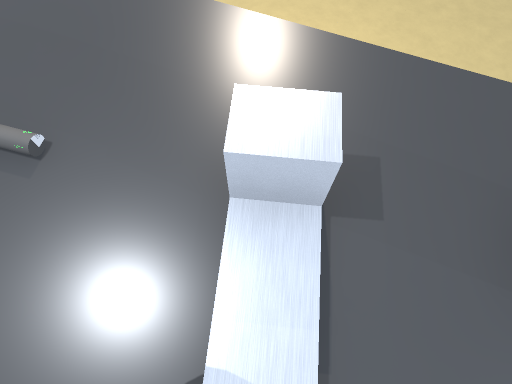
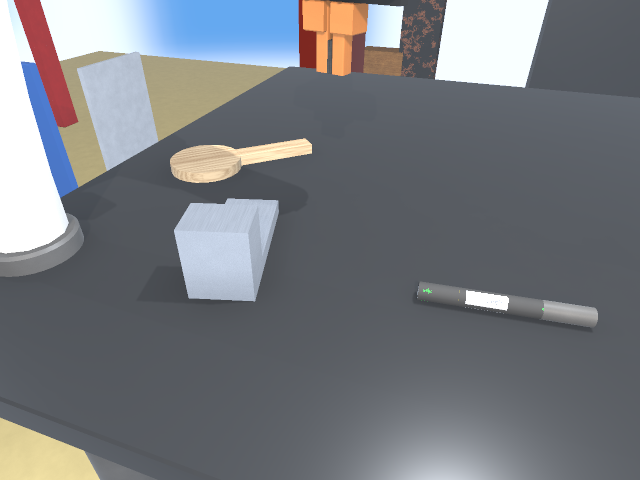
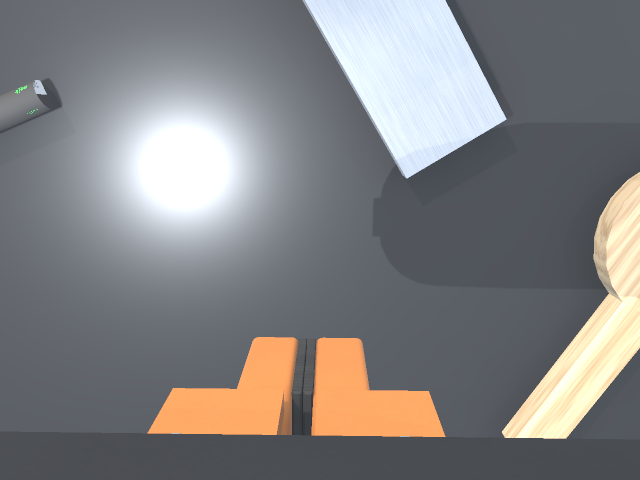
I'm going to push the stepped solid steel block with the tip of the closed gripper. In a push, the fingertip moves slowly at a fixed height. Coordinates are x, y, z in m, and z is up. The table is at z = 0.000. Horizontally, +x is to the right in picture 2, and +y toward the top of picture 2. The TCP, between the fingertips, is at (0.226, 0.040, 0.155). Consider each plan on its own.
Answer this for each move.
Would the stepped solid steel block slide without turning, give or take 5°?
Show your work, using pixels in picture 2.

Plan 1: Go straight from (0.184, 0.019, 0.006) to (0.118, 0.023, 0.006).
Center of mass: (231, 243)
Path: (293, 216) to (233, 214)
Looking along the push, its line passes 0.084 m right of the center of mass.
Pushing on the right turns it counterclockwise.
Answer: No

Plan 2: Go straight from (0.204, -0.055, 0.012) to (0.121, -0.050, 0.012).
Center of mass: (231, 243)
Path: (309, 250) to (224, 247)
Looking along the push, its line passes 0.012 m right of the center of mass.
Pushing on the right turns it counterclockwise.
Answer: No

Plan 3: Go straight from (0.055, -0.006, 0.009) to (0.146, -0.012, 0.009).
Center of mass: (231, 243)
Path: (170, 225) to (255, 228)
Looking along the push, its line passes 0.052 m left of the center of mass.
Pushing on the left turns it clockwise.
Answer: No
